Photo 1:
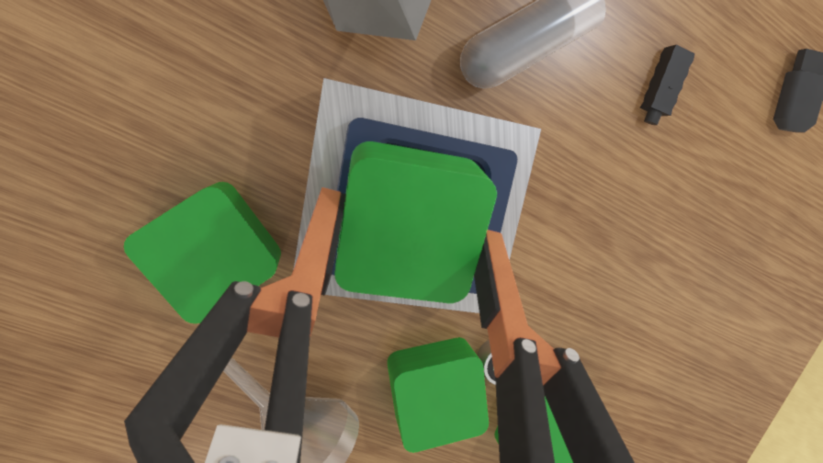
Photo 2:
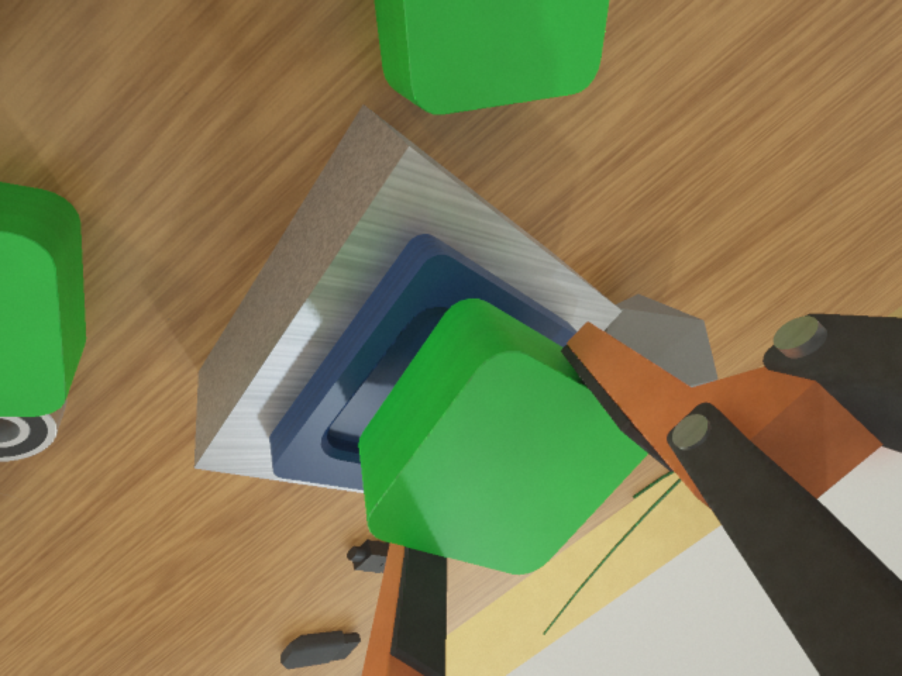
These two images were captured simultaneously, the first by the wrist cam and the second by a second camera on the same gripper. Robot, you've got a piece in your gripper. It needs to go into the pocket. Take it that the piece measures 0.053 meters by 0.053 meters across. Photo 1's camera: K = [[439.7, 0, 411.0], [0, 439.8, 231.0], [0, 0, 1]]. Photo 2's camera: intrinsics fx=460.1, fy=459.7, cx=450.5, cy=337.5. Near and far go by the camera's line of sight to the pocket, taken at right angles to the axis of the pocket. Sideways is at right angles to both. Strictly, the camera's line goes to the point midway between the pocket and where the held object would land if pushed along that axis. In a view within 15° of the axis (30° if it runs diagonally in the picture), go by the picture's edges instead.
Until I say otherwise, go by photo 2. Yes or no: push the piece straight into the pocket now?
No. Swing the piece's rear end 3 deg right and 13 deg away from the camera, pivoting on its leading end. Shift the piece 9 mm left and 4 mm away from the camera. Then slide it straight in.
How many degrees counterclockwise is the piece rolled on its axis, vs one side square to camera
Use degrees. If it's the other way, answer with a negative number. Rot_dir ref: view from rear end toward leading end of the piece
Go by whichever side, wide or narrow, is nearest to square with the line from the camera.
31
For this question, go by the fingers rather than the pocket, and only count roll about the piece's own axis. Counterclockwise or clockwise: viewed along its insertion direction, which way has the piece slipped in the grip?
It has slipped counterclockwise in the grip.
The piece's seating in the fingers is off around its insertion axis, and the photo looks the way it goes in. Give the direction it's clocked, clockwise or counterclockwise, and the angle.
counterclockwise, 6°
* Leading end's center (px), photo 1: [407, 211]
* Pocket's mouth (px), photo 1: [422, 211]
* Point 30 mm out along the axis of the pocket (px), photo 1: [440, 223]
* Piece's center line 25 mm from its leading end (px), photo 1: [413, 235]
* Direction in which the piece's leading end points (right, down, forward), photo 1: [-0.10, -0.40, 0.91]
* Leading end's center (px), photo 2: [483, 411]
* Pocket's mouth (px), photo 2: [444, 405]
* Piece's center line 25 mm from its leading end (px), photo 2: [517, 477]
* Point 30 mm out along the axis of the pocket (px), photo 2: [487, 487]
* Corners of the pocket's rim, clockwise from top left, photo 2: [432, 301], [556, 366], [453, 477], [317, 450]
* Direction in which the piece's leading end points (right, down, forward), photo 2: [-0.24, -0.45, 0.86]
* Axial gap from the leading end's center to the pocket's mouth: 12 mm
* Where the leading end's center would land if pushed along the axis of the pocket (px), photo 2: [465, 382]
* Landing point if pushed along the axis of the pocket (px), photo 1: [402, 206]
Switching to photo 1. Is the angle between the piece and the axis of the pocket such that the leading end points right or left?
Right
